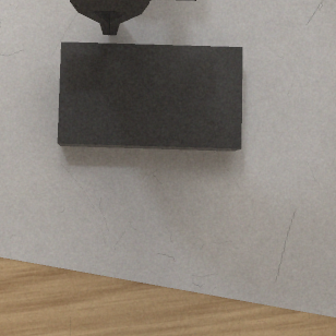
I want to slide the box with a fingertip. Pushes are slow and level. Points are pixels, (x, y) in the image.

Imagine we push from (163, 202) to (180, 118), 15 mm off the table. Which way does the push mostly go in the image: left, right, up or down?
up

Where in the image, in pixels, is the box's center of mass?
(149, 97)

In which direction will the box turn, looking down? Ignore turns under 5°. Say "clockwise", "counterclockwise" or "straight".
counterclockwise
